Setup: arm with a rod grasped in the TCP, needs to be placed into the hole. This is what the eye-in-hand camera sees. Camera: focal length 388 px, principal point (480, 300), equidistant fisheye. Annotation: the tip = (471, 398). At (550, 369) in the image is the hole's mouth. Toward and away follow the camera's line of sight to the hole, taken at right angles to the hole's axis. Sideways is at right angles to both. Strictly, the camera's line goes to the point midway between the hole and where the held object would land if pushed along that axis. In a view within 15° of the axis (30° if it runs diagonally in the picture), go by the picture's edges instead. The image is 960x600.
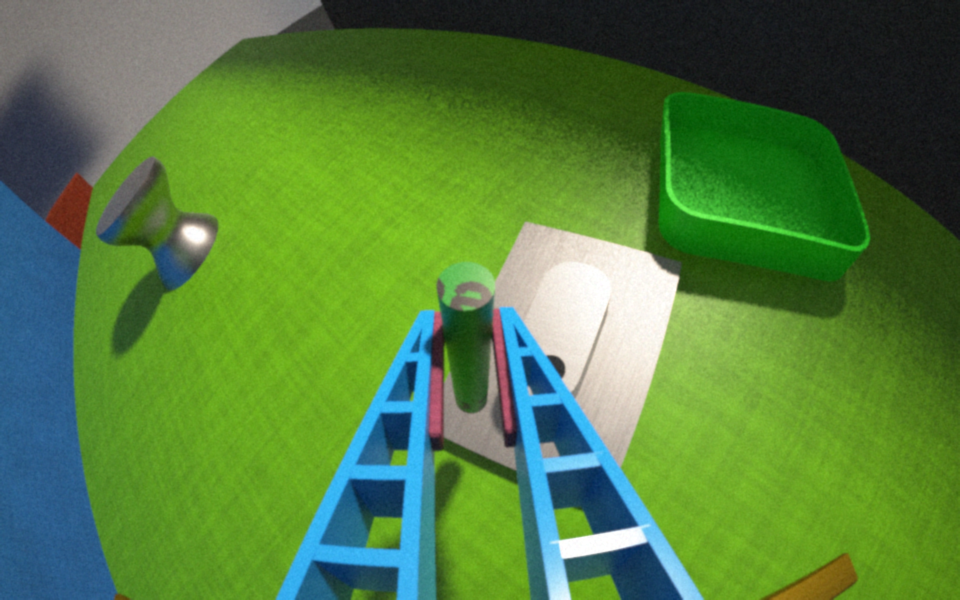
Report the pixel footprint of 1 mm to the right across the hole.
2.8
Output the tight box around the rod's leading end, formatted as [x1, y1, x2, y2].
[455, 383, 487, 413]
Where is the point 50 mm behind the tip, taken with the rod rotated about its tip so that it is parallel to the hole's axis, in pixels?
(414, 343)
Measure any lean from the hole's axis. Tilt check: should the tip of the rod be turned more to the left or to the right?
right
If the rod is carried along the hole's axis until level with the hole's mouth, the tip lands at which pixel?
(477, 403)
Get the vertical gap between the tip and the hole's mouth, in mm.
8.3 mm
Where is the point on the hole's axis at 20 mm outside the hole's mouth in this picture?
(545, 349)
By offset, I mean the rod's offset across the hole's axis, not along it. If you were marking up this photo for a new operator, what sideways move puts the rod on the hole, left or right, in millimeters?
Right, 28.6 mm
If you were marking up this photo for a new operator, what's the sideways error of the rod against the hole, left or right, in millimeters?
Left, 28.6 mm
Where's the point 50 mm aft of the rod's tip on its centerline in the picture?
(467, 328)
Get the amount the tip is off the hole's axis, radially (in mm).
28.8 mm
